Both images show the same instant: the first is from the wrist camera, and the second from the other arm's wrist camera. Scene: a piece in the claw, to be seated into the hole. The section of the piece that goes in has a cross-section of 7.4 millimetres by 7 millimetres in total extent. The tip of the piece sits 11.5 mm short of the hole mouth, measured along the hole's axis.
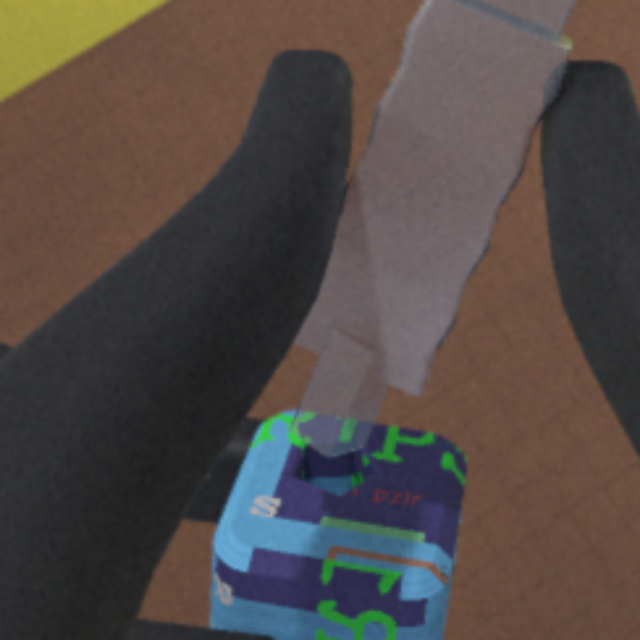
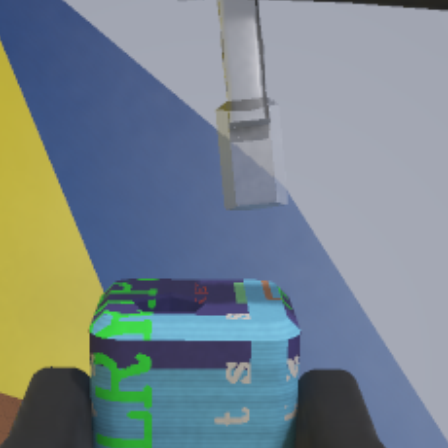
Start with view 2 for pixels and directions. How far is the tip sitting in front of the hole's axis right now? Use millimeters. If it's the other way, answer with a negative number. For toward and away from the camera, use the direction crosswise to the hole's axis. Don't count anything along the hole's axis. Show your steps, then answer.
View 2: tip at (256, 206), hole at (169, 303)
View 1: tip at (324, 432), hole at (334, 462)
Let g be the gap along the axis, d the offset away from view 2's camera, and s the offset to the right in view 2
s ≈ 10.0 mm
In view 2 it looks 11.1 mm out along the axis: 0.96 g + 0.26 d - 0.01 s = 11.1
In view 1 it looks -1.2 mm across the axis (right is positive): 0.99 d - 0.16 s = -1.2
Solving: g = 11.6 mm, d = 0.4 mm
=> -0.4
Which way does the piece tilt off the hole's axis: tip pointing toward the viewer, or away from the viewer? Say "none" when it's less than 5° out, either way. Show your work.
If it were straight, the piece would be seen about 80° from end-on
It's seen about 95° from end-on
Its back end leans 95 - 80 = 15° away from the viewer, so its tip points toward the viewer
=> toward
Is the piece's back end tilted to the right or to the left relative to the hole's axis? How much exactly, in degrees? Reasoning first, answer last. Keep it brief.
Tip at (256, 206)
10 mm back along its center line: (248, 119)
If it were straight, that would be at (259, 117)
The difference has a component of 9.8 px to the left
At about 8.82 px/mm, that's 9.8 / 8.82 = 1.1 mm
Its back end leans asin(1.1 / 10) = 6° that way, so its tip points to the right
=> 6° left
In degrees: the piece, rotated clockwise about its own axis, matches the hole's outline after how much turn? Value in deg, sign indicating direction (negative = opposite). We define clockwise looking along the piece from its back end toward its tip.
-2
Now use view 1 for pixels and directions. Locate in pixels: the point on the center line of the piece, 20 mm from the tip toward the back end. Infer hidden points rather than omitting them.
(402, 250)
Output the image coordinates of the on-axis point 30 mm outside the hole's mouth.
(356, 207)
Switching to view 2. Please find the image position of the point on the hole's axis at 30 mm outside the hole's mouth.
(169, 35)
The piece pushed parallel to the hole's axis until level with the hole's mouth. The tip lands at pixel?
(253, 303)
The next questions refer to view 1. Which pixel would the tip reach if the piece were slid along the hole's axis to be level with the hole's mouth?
(316, 530)
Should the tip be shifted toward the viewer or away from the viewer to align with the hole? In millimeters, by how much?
9.9 mm away
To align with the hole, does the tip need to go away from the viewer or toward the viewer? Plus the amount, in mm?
9.9 mm away
